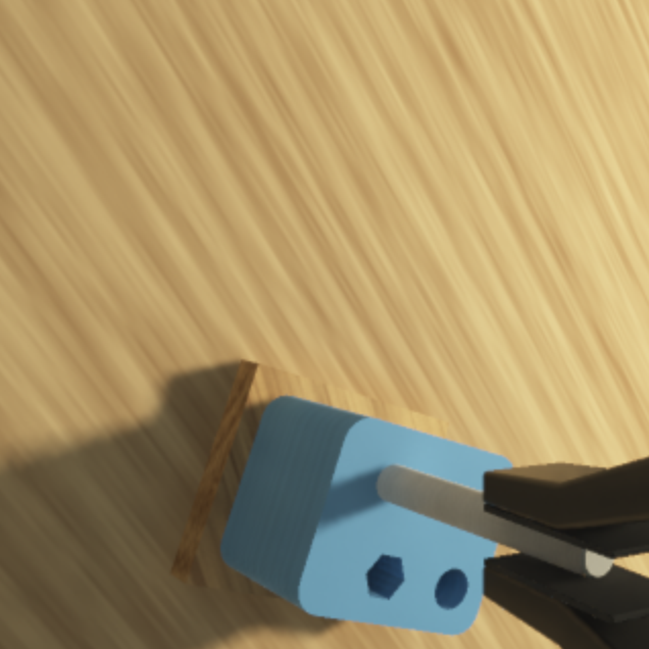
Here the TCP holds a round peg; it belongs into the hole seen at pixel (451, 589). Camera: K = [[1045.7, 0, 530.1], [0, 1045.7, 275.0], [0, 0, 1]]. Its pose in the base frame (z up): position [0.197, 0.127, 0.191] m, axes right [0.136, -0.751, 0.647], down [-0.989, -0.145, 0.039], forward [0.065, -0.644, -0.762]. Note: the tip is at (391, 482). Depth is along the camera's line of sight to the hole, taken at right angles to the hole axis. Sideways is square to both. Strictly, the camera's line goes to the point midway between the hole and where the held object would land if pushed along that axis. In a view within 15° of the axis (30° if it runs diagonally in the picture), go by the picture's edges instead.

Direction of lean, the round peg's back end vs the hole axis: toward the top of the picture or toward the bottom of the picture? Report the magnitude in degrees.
0 degrees
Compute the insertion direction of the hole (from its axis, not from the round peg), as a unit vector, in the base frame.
[0.00, 0.00, -1.00]
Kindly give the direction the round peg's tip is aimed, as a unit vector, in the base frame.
[0.00, 0.00, -1.00]
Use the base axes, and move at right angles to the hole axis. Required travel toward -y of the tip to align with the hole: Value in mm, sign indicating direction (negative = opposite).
21
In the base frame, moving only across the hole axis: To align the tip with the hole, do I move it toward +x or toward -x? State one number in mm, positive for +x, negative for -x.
-24
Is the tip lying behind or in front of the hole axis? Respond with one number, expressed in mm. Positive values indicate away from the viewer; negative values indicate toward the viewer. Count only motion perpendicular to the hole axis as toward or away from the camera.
-27
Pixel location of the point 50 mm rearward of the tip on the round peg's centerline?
(542, 535)
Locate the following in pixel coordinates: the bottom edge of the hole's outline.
(443, 609)
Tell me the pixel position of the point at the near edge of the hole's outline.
(436, 583)
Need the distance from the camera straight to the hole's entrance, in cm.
25.0 cm
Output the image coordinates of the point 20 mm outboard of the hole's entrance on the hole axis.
(506, 614)
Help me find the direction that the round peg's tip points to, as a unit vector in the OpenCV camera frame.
[-0.65, -0.04, 0.76]
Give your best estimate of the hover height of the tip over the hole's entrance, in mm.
0 mm
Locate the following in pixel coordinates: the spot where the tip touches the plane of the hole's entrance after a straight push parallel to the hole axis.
(391, 482)
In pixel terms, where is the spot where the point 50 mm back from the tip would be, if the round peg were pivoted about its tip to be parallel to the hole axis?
(542, 535)
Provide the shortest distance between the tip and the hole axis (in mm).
32 mm
